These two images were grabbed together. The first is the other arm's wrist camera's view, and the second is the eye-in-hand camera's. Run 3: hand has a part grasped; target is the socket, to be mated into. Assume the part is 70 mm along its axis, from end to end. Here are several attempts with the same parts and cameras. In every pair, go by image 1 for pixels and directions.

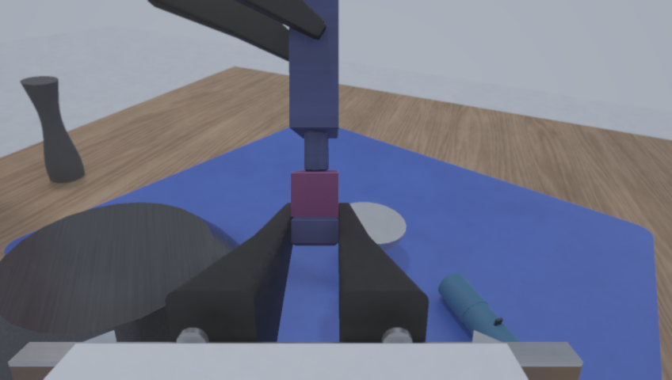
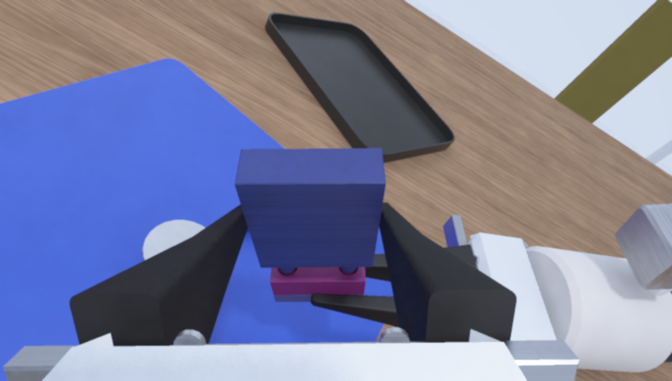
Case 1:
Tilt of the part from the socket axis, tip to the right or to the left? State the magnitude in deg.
0°
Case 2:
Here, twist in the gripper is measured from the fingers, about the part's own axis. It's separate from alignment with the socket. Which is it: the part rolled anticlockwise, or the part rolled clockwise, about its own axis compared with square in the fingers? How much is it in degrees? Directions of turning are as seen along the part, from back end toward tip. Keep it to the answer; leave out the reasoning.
0°
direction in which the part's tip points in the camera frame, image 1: [0.00, 1.00, 0.06]
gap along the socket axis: 0.1 mm

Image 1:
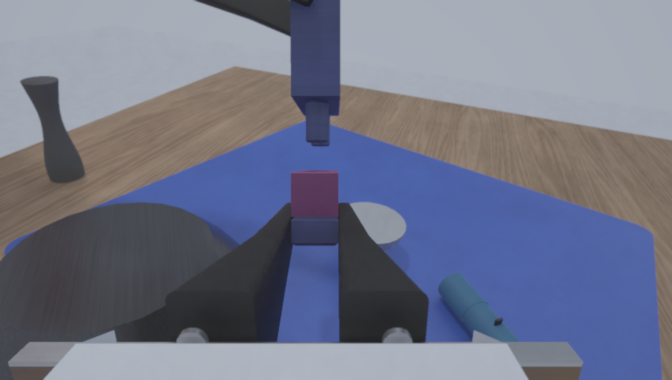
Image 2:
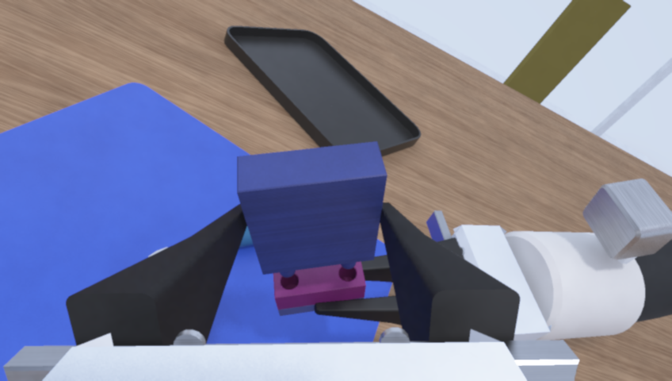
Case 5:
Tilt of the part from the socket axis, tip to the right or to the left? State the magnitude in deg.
0°
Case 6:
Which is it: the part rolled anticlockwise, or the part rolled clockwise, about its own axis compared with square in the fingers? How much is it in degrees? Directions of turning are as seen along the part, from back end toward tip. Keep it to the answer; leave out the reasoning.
anticlockwise, 8°
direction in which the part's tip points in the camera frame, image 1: [0.00, 1.00, 0.06]
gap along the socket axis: 9.8 mm
